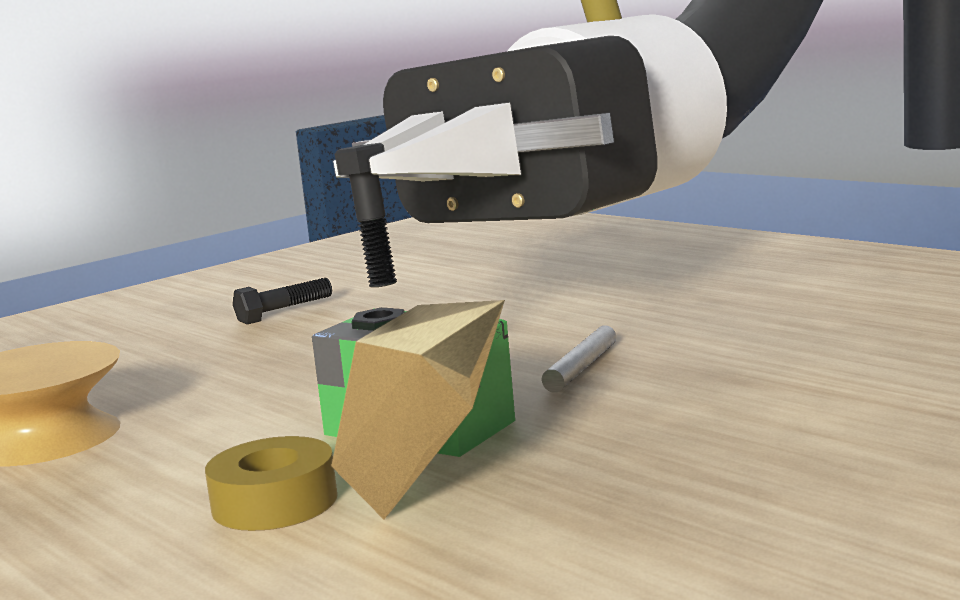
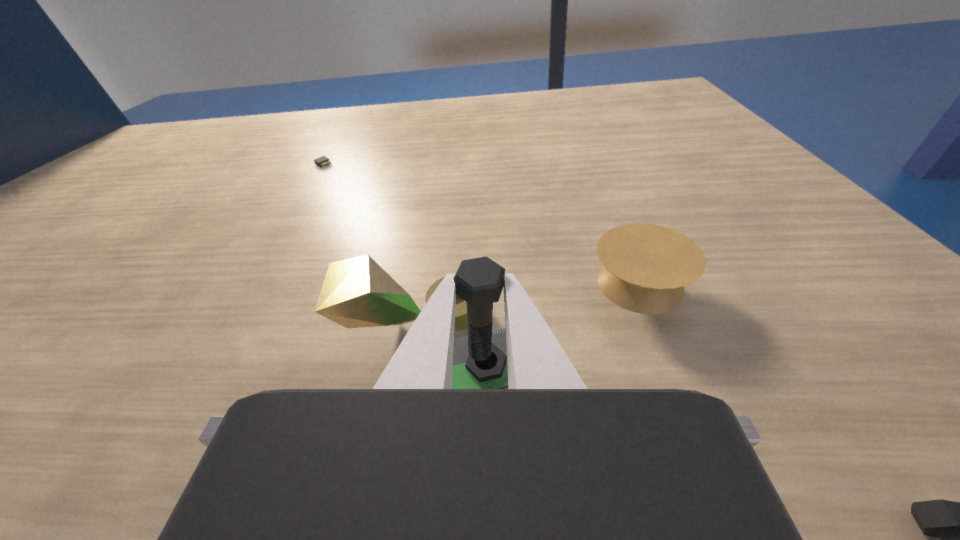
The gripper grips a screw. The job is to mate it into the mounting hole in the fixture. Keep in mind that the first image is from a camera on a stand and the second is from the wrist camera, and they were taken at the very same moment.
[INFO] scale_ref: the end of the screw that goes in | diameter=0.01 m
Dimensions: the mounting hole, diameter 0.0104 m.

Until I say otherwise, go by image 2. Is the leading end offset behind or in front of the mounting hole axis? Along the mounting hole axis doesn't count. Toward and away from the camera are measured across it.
In front
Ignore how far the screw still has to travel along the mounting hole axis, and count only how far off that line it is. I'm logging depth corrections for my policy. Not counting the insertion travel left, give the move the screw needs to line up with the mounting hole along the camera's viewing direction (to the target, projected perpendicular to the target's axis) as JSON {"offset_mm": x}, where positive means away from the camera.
{"offset_mm": 2}
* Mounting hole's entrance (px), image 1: [378, 314]
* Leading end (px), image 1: [383, 284]
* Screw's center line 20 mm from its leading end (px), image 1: [372, 226]
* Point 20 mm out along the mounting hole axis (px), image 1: [371, 257]
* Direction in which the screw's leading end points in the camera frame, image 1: [0.16, 0.97, 0.18]
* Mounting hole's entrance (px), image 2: [486, 359]
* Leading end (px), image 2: [479, 351]
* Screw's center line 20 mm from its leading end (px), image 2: [479, 321]
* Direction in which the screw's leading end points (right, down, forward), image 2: [0.00, 0.73, 0.68]
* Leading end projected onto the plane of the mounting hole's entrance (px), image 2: [482, 364]
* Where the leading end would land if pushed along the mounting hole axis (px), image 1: [386, 313]
